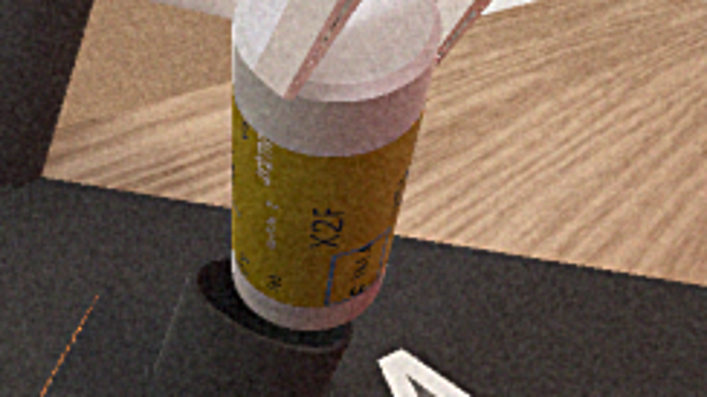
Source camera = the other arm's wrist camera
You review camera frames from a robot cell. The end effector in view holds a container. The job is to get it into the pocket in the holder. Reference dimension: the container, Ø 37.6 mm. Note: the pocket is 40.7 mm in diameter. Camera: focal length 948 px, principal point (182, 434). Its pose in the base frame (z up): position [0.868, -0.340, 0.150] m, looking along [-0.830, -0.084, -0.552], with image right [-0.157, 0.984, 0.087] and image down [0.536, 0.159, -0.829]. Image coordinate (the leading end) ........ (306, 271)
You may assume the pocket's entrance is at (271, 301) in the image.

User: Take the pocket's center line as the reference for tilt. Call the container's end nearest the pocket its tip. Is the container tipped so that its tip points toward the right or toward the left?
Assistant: Its tip points toward the right.
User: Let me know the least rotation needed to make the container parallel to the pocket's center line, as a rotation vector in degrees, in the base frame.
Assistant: [-15, -31, 7]
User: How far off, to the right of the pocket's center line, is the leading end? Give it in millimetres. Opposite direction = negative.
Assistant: 5
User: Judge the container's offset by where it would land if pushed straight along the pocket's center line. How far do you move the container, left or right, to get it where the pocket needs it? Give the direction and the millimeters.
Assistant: 5 mm left
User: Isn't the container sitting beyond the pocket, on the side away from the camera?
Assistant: Yes
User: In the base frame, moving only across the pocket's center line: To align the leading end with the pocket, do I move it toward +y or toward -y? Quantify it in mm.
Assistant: 5 mm -y
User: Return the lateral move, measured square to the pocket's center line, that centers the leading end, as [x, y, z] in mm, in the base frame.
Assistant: [2.5, -5.2, 1.2]
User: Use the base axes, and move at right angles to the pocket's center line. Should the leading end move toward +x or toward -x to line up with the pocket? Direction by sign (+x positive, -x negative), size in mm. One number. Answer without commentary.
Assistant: 2
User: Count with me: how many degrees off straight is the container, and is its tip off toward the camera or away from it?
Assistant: 33 degrees, away from the camera.
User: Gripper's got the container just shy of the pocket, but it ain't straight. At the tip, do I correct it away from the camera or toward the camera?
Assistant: Toward
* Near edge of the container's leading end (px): (291, 325)
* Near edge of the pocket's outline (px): (256, 333)
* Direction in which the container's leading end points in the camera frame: [0.05, 0.44, 0.90]
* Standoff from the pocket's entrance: 10 mm
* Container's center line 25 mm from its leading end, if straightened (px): (347, 179)
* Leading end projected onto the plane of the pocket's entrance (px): (291, 304)
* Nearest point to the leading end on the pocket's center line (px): (286, 267)
